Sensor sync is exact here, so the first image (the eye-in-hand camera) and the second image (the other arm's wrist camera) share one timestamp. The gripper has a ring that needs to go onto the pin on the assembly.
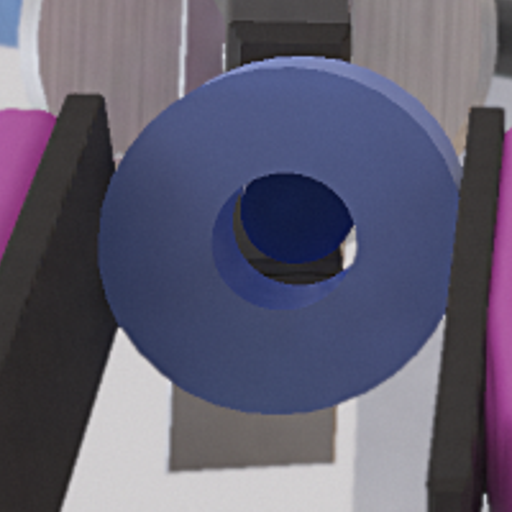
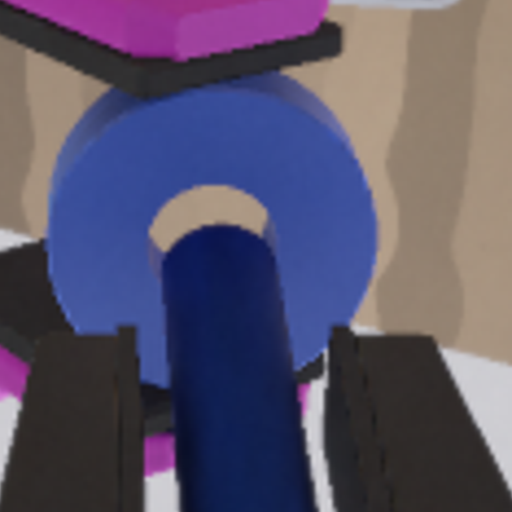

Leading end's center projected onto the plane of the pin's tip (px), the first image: (300, 211)

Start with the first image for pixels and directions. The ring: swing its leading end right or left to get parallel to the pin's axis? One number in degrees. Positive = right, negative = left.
-10.1

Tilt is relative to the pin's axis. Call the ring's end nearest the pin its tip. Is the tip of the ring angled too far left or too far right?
Too far right
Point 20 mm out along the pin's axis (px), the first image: (309, 272)
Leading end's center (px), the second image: (212, 247)
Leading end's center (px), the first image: (301, 220)
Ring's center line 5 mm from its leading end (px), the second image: (207, 219)
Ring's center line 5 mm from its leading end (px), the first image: (289, 235)
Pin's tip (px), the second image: (219, 273)
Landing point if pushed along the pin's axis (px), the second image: (215, 272)
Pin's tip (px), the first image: (299, 208)
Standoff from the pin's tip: 3.1 mm

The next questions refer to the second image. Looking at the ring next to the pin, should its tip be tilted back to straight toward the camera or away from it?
Its tip should be tilted back away from the camera.
